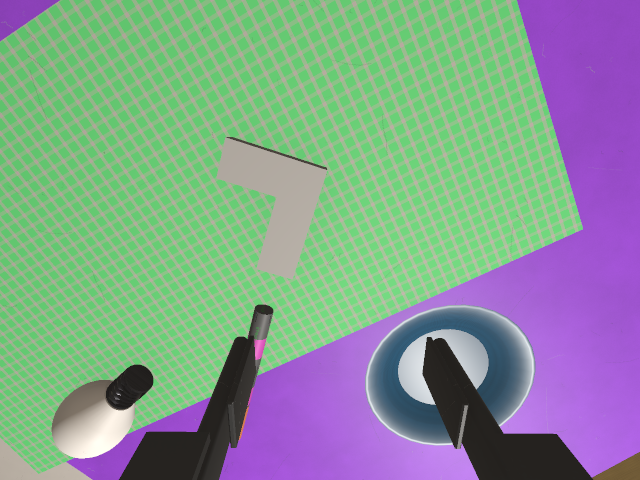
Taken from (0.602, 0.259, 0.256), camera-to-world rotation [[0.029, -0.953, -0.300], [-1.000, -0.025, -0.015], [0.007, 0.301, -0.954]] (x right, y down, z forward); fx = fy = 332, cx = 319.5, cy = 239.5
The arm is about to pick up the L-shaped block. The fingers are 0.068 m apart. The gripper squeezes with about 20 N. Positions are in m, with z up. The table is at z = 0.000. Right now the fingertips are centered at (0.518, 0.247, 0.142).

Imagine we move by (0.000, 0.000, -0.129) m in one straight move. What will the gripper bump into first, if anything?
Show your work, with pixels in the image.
Path of the gripper's tip: (339, 354) to (329, 249)
Height above the table: 0.142 m to 0.013 m
After 0.122 m, a finger hits the L-shaped block at (284, 262).
Answer: The L-shaped block
